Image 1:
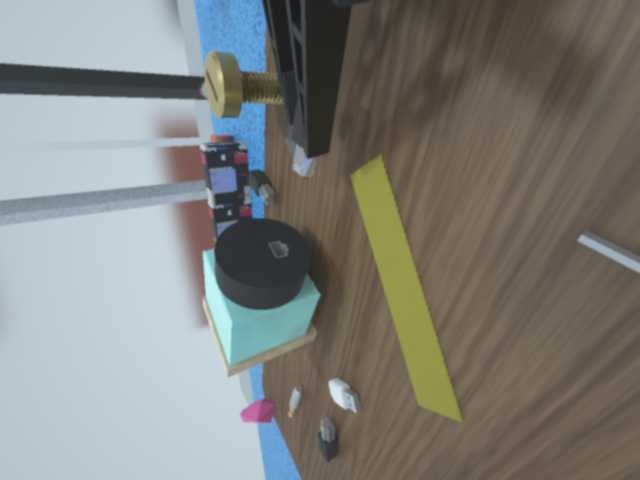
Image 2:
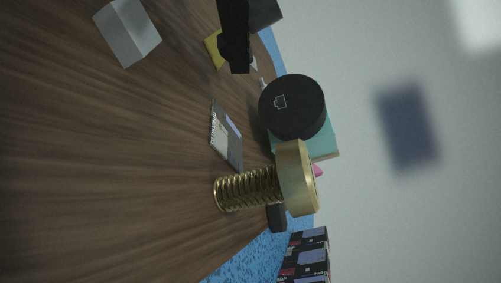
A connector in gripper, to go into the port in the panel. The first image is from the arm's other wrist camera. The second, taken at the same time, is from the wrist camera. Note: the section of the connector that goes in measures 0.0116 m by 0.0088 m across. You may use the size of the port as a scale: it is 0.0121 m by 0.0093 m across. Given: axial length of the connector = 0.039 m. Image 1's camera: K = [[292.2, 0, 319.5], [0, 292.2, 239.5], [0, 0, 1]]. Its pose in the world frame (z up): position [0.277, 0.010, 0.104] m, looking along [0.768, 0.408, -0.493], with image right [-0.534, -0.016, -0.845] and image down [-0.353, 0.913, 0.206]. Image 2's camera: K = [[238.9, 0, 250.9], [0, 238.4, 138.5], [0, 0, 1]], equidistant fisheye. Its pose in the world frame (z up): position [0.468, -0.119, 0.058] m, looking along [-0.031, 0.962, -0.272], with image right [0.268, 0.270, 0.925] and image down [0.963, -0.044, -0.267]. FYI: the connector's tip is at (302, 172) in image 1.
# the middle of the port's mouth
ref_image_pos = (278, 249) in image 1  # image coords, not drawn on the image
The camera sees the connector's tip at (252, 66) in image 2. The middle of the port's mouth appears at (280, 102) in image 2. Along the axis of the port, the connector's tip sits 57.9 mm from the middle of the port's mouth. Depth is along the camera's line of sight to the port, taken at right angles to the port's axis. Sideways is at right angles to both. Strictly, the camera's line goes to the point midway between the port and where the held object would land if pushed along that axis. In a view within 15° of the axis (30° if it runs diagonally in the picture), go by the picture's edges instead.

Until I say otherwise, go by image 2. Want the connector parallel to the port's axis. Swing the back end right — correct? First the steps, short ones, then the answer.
Tip at (252, 66)
10 mm back along its center line: (246, 60)
If it were straight, that would be at (247, 57)
The difference has a component of 1.9 px left
At about 1.48 px/mm, that's 1.9 / 1.48 = 1.3 mm
Its back end leans asin(1.3 / 10) = 7° that way, so its tip points right
Final answer: Yes
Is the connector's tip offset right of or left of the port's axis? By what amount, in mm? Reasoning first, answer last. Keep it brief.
Tip at (252, 66), port at (280, 102)
Gap along the axis ≈ 57.9 mm
Pushed straight in, it lands at (274, 103)
Its miss has a component of 6.0 px left
Scale that way ≈ 1.1 px/mm
Offset = 6.0 / 1.1 = 5.5 mm
Final answer: 5.5 mm left
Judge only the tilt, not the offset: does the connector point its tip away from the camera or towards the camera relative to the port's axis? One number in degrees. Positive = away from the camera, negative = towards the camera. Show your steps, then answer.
Tip at (252, 66)
10 mm back along its center line: (246, 60)
If it were straight, that would be at (247, 57)
The difference has a component of 1.5 px towards the camera
At about 1.03 px/mm, that's 1.5 / 1.03 = 1.5 mm
Its back end leans asin(1.5 / 10) = 9° that way, so its tip points away from the camera
Final answer: +9
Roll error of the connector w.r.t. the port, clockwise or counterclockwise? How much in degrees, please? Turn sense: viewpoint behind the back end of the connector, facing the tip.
5° clockwise
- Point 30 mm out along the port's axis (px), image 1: (284, 214)
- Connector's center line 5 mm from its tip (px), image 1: (303, 163)
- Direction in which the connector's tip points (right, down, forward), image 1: [-0.22, 0.82, 0.53]
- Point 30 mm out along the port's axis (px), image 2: (271, 84)
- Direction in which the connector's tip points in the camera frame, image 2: [0.41, 0.15, 0.90]
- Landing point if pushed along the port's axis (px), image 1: (286, 247)
